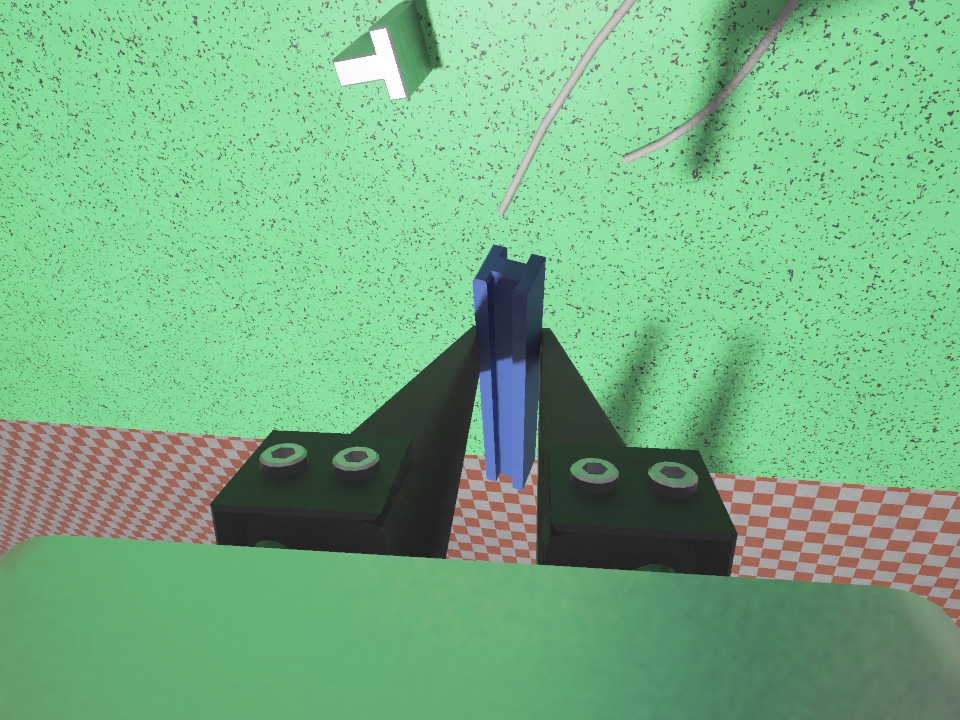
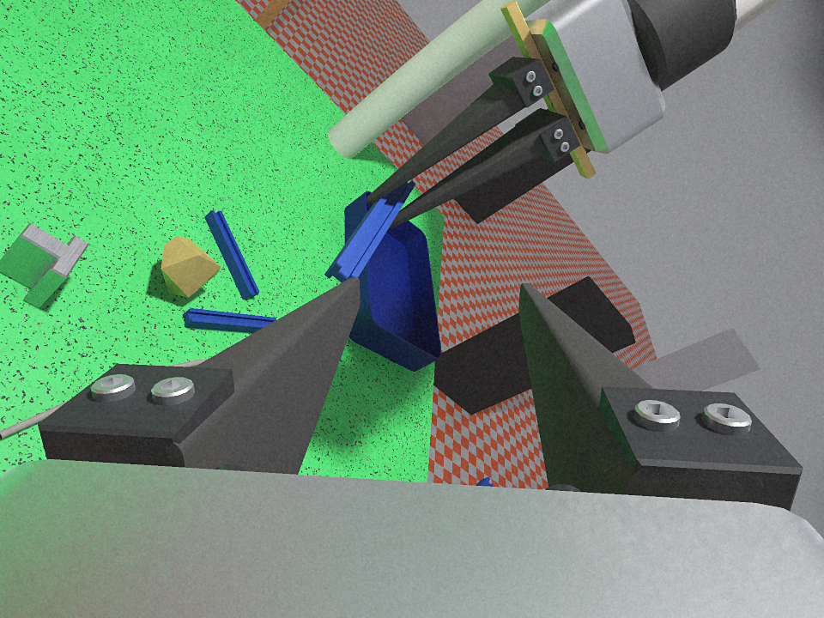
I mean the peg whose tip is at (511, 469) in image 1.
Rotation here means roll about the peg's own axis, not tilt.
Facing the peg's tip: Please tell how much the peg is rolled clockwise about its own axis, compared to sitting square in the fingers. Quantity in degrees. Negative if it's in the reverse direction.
-17
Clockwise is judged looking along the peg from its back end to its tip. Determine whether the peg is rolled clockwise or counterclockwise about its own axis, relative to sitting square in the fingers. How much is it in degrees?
clockwise, 17 degrees
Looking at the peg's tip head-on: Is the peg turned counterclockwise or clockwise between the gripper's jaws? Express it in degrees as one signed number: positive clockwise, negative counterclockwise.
-17
